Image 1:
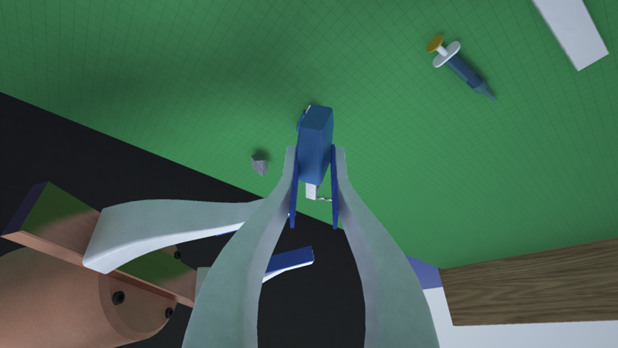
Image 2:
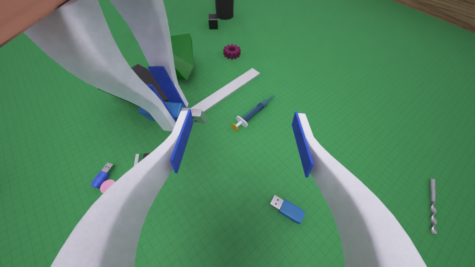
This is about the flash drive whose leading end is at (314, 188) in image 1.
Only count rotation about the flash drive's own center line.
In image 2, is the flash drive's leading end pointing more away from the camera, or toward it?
Toward
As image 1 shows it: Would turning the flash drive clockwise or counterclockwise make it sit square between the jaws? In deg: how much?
Counterclockwise, 17°
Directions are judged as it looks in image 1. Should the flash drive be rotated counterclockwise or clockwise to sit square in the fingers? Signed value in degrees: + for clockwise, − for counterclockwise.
-17
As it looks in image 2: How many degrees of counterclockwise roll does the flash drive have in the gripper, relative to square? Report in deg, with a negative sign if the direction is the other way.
17
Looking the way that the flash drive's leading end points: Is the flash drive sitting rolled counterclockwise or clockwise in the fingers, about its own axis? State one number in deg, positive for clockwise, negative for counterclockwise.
17
